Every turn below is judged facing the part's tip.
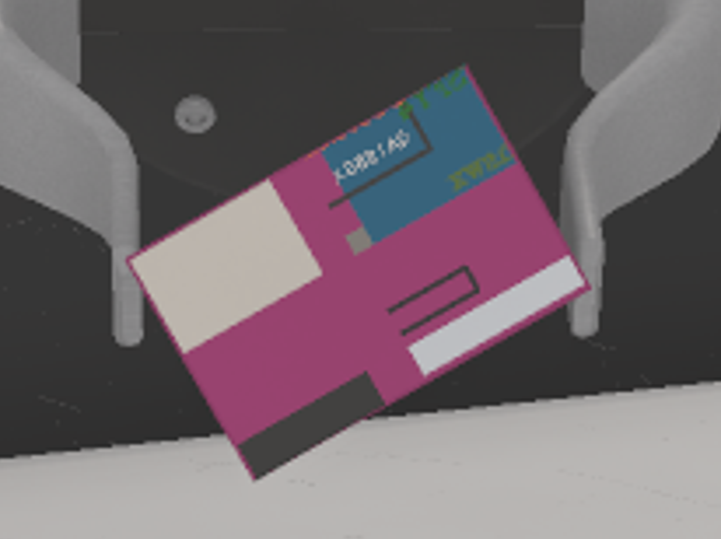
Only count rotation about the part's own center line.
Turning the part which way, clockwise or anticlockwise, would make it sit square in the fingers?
clockwise
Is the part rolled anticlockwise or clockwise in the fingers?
anticlockwise
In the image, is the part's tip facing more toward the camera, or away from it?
toward
